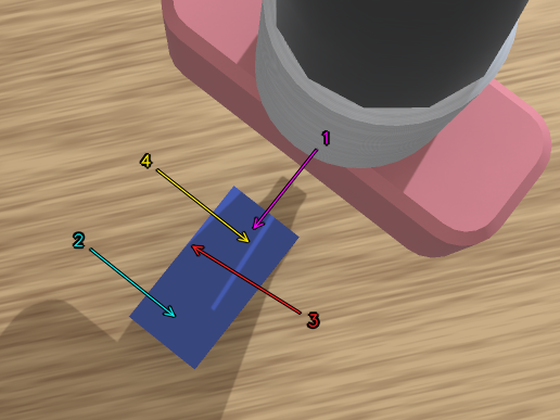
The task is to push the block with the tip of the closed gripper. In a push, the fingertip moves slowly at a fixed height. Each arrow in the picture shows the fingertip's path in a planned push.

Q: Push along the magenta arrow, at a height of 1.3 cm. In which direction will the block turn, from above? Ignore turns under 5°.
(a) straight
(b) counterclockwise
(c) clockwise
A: a
